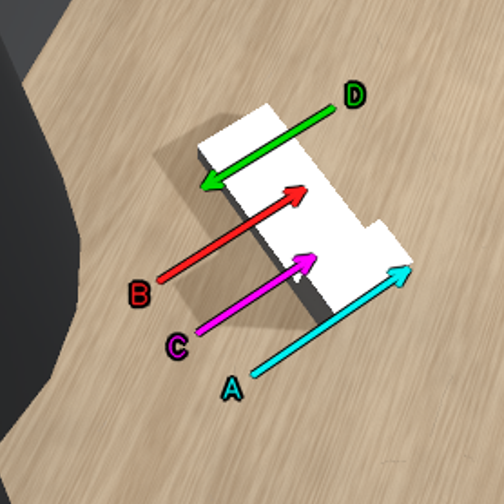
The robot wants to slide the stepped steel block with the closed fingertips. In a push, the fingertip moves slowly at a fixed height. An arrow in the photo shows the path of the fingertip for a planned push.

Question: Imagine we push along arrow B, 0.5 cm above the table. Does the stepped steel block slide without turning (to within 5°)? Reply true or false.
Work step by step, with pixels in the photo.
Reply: The push goes from (159, 280) to (302, 190).
In the photo, it goes mostly right.
The center of mass is at (307, 227). Projected to the push's height, it's at (305, 231).
The push's line passes above the center of mass.
Pushing right, above the center of mass, turns it clockwise.
Answer: false
